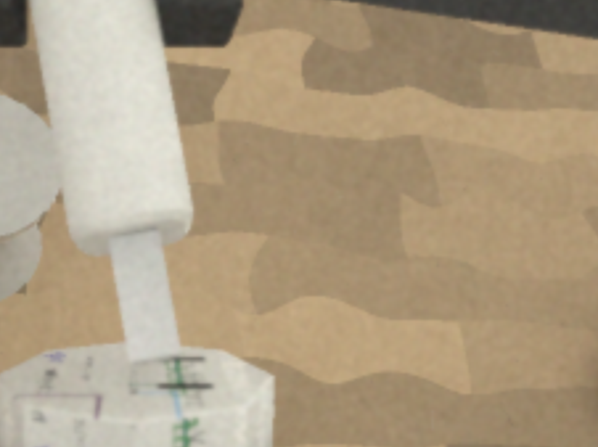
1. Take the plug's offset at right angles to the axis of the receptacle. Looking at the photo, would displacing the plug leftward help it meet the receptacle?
No
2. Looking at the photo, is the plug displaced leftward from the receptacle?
Yes
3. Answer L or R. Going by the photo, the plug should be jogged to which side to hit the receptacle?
R
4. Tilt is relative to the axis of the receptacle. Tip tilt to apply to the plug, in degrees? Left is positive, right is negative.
+11°
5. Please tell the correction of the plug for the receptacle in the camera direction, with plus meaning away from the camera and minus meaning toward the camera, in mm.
+4.6 mm
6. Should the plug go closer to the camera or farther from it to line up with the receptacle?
Farther
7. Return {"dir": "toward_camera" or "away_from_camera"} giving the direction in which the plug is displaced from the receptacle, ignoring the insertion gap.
{"dir": "toward_camera"}
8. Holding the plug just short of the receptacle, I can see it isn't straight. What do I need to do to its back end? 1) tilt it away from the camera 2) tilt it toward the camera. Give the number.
2
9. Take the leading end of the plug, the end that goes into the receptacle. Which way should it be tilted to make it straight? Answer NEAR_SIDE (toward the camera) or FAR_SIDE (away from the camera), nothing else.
FAR_SIDE
